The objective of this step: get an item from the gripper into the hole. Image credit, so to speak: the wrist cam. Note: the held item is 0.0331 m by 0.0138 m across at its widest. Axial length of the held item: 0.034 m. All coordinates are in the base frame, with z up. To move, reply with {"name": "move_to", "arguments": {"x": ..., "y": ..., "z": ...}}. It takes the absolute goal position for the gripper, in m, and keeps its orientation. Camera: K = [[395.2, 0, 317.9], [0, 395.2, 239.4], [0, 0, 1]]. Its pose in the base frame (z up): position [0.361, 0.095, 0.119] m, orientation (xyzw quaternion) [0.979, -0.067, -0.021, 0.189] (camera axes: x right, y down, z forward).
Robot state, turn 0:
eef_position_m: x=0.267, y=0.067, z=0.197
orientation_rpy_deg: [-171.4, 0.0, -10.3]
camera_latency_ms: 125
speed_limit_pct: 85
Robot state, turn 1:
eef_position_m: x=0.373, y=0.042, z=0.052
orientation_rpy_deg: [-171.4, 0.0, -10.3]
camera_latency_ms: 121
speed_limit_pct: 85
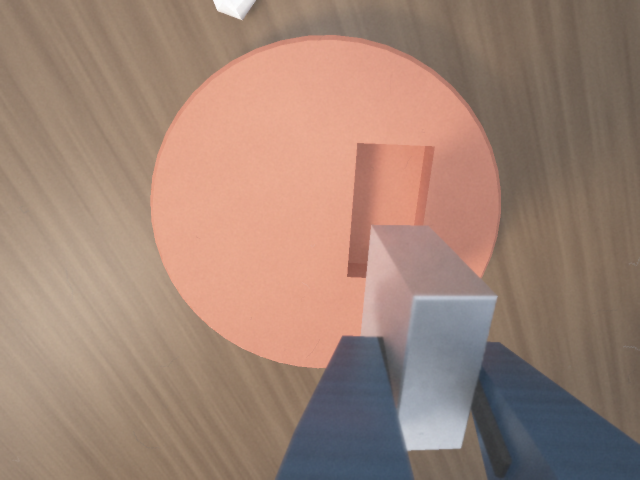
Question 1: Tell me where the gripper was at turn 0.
x=0.267, y=0.067, z=0.197
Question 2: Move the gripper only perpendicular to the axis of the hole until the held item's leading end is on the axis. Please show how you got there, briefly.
Now at x=0.373, y=0.042, z=0.052
Move by x=0.003, y=0.012, z=0.000
x: 0.373 + 0.003 = 0.376
y: 0.042 + 0.012 = 0.054
z: 0.052 + 0.000 = 0.052
So: {"name": "move_to", "arguments": {"x": 0.376, "y": 0.054, "z": 0.052}}
